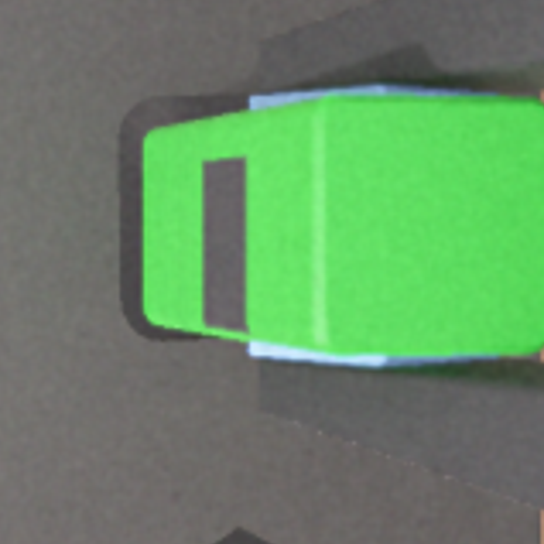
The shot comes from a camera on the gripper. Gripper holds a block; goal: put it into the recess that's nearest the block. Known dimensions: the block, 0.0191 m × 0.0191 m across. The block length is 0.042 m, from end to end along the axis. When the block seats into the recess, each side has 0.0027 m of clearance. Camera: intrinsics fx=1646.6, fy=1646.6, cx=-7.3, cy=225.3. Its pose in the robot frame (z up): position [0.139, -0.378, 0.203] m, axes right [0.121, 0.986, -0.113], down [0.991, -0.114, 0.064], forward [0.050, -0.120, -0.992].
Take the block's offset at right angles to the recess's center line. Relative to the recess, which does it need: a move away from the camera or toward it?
away

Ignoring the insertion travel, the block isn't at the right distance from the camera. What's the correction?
Move it farther from the camera.

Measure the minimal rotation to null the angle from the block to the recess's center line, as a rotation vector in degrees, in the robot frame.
[-1, 3, -1]

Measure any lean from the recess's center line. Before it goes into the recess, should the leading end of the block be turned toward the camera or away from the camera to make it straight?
toward

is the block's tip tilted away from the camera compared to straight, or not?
yes

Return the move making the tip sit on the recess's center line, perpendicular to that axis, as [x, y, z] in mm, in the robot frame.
[-0.6, 1.6, -0.6]

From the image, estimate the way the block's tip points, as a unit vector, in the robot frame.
[0.03, -0.33, -0.94]

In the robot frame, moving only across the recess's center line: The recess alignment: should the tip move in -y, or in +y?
+y

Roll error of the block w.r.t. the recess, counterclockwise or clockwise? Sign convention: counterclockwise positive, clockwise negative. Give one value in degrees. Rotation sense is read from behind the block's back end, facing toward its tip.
-2

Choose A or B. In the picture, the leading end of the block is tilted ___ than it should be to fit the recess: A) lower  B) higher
A

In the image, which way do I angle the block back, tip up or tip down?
Tip up

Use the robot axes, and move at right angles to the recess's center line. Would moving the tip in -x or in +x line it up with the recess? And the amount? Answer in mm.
1 mm -x

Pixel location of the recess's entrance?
[235, 216]

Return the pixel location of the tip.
[235, 226]

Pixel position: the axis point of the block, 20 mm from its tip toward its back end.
[318, 225]

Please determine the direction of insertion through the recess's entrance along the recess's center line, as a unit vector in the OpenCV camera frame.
[-0.23, -0.06, 0.97]

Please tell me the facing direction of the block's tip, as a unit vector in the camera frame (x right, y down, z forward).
[-0.21, 0.00, 0.98]

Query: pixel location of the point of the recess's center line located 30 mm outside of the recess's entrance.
[372, 234]

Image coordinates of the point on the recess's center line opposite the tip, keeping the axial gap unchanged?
[251, 218]

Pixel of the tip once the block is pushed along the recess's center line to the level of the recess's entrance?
[220, 223]
